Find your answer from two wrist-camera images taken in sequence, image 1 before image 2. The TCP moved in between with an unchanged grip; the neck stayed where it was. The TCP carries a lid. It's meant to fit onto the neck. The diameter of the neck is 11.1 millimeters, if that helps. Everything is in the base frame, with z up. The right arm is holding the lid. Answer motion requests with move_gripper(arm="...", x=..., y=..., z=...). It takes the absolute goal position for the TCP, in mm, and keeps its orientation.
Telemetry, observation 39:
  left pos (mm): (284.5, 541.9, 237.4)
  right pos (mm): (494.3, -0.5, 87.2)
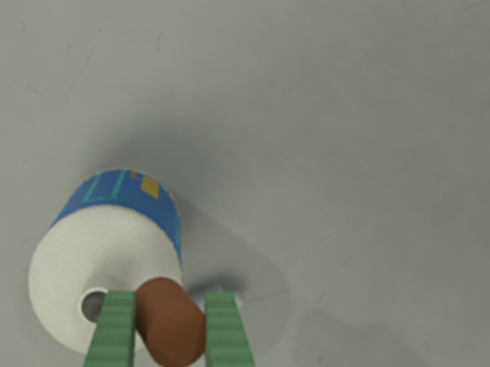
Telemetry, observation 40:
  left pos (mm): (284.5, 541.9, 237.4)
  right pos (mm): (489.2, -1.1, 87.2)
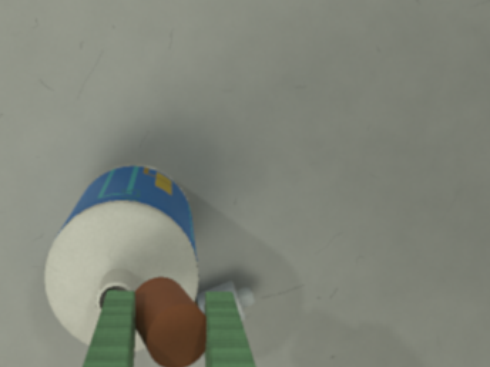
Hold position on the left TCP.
move_gripper(arm="left", x=284.5, y=541.9, z=237.4)
